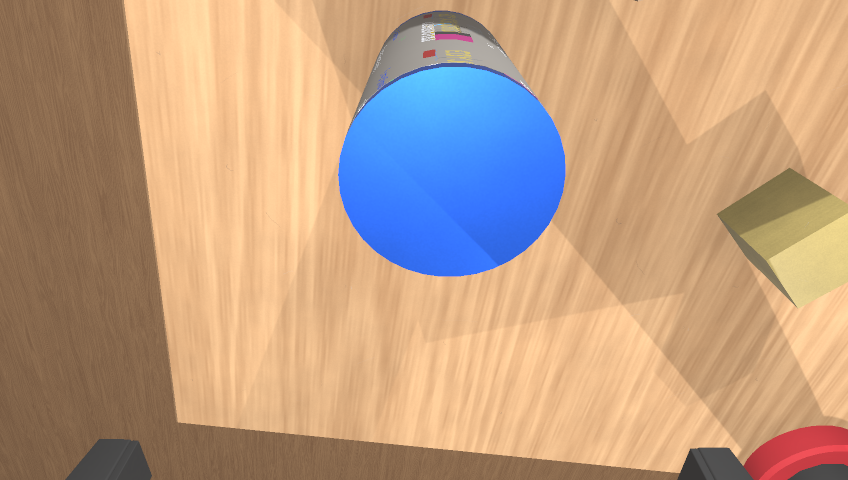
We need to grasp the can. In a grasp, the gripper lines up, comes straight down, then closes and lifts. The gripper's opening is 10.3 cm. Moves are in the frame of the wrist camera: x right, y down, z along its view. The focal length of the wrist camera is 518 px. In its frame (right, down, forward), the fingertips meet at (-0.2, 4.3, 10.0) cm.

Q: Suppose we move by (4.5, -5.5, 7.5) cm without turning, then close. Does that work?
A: No
